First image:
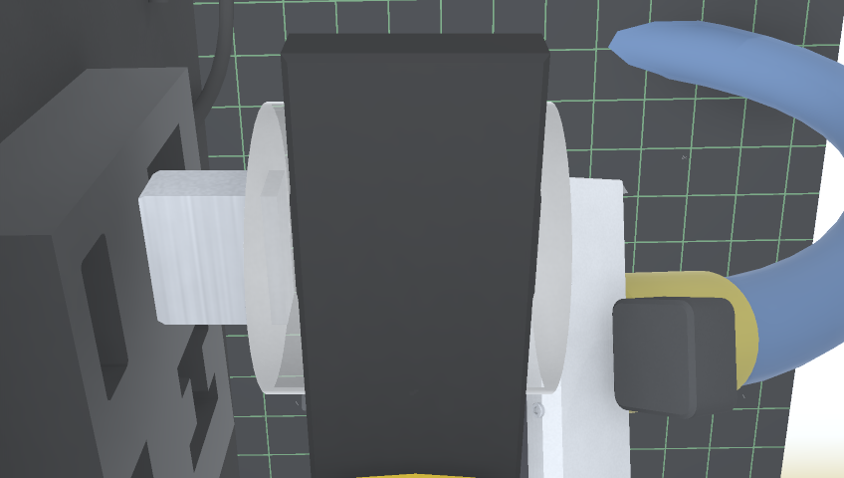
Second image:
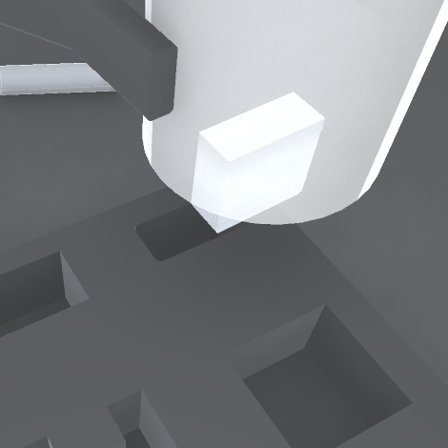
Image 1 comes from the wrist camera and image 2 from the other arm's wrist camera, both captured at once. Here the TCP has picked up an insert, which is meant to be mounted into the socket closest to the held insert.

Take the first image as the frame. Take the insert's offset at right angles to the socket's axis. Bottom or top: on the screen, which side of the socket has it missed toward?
top
